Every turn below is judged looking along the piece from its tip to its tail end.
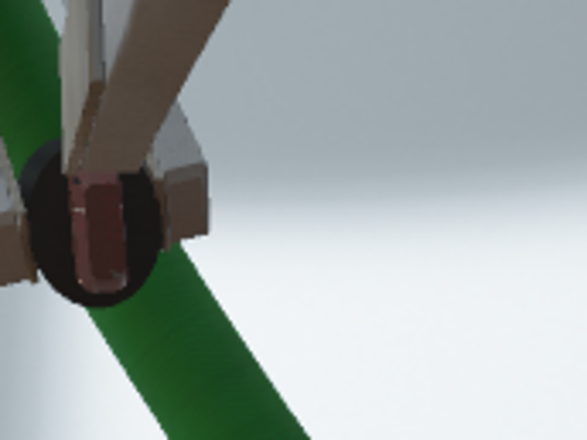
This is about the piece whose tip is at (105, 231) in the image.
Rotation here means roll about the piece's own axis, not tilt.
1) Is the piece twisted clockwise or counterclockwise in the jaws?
Clockwise
